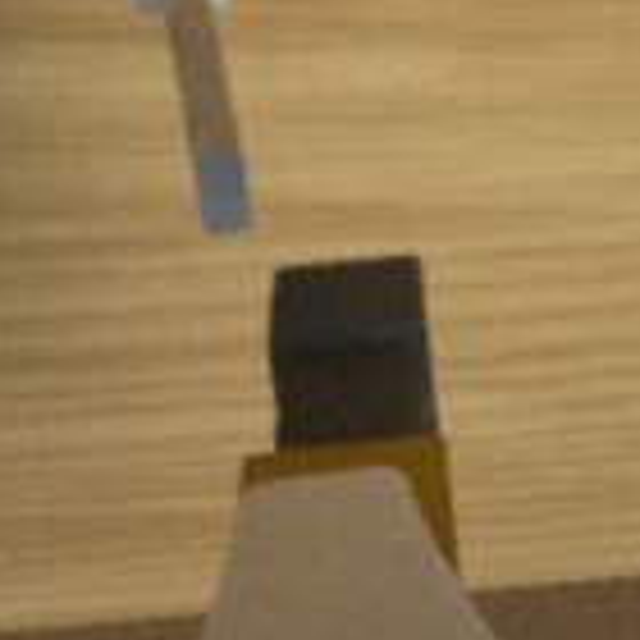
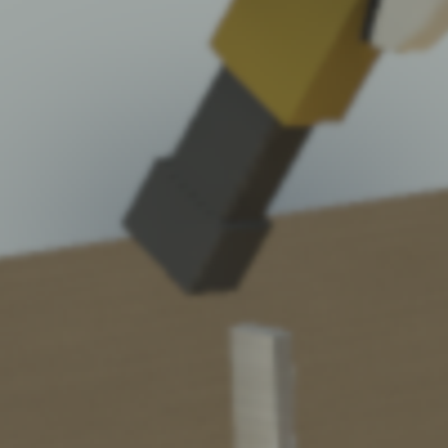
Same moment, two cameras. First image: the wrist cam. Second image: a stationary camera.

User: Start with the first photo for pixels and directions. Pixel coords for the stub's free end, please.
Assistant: (224, 195)

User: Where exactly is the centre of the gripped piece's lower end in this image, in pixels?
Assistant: (358, 360)

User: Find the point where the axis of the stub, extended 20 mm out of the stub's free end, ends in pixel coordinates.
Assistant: (260, 384)

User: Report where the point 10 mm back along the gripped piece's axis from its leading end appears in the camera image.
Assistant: (359, 409)

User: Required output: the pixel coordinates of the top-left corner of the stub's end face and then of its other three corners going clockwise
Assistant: (191, 160), (243, 152), (254, 229), (205, 237)

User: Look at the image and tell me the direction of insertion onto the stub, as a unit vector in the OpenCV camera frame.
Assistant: [-0.21, -0.87, 0.46]

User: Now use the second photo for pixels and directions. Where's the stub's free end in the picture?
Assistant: (260, 330)

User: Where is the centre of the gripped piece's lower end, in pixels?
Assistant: (178, 258)

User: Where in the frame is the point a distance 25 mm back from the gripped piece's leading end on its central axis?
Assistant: (242, 141)

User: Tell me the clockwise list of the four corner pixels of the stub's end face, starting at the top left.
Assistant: (229, 328), (247, 323), (292, 332), (274, 336)

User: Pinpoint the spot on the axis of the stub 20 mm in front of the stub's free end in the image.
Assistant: (256, 215)

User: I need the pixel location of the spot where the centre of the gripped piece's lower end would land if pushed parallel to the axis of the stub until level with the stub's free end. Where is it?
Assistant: (181, 332)

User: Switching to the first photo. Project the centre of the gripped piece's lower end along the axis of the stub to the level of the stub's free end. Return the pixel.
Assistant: (333, 246)

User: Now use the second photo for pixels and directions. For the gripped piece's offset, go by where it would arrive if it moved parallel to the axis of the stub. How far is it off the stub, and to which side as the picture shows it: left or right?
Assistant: 13.8 mm to the left

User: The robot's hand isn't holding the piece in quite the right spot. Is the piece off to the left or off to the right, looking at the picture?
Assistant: It's off to the left.

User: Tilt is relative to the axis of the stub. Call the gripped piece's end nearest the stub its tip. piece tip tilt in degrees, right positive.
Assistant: -28

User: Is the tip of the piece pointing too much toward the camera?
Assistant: No

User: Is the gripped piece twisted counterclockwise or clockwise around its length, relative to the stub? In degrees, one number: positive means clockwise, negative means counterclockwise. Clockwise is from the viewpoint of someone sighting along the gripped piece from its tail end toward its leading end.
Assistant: -2

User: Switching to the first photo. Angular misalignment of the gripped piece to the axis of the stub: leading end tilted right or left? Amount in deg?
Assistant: 6° right

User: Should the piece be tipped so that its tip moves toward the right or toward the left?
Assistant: Its tip should move toward the left.
